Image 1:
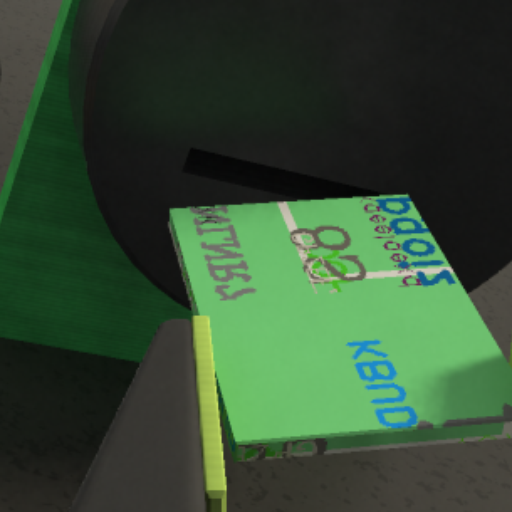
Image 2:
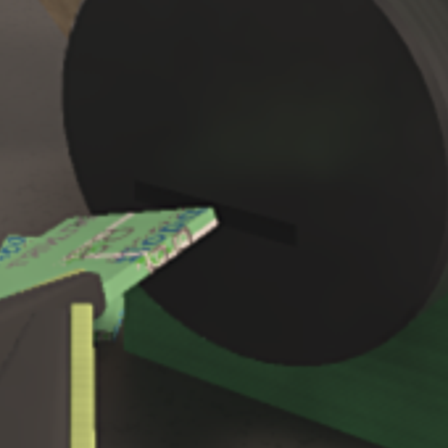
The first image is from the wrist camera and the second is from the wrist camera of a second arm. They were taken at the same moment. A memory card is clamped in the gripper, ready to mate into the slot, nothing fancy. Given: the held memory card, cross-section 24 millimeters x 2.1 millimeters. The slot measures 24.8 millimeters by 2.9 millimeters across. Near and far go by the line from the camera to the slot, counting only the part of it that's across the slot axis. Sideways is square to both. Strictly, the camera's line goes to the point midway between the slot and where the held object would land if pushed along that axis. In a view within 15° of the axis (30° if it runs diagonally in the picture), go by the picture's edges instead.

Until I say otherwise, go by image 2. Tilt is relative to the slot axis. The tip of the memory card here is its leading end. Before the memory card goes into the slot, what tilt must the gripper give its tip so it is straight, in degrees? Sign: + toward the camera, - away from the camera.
-3°

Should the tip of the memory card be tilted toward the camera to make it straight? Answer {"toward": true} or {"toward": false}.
{"toward": false}

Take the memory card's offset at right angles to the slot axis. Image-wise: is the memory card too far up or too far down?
Too far up

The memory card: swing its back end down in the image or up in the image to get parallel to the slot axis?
up

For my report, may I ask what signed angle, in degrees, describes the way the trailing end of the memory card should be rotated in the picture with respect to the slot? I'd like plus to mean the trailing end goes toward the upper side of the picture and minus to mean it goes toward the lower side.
+4°

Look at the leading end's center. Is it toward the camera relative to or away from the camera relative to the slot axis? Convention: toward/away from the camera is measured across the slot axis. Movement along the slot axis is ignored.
away

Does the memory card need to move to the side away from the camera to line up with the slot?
No

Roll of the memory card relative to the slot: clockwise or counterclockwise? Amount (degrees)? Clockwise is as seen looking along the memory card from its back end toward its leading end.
counterclockwise, 18°

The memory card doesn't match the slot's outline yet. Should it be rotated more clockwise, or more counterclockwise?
It should be rotated more clockwise.
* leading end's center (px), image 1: [288, 209]
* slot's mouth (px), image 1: [293, 184]
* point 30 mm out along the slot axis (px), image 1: [390, 346]
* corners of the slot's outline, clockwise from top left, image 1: [190, 147], [399, 197], [389, 219], [181, 172]
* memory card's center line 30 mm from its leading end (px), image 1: [381, 422]
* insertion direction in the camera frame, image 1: [-0.17, -0.40, 0.90]
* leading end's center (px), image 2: [140, 220]
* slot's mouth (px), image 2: [212, 212]
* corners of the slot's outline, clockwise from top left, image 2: [134, 179], [296, 225], [296, 247], [134, 200]
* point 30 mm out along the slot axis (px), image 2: [58, 300]
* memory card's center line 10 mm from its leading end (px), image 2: [89, 255]
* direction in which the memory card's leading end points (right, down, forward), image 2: [0.63, -0.33, 0.70]
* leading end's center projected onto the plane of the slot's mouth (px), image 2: [186, 195]
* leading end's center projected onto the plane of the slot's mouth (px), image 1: [263, 166]

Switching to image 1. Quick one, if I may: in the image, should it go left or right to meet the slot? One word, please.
right

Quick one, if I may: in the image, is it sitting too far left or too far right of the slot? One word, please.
left
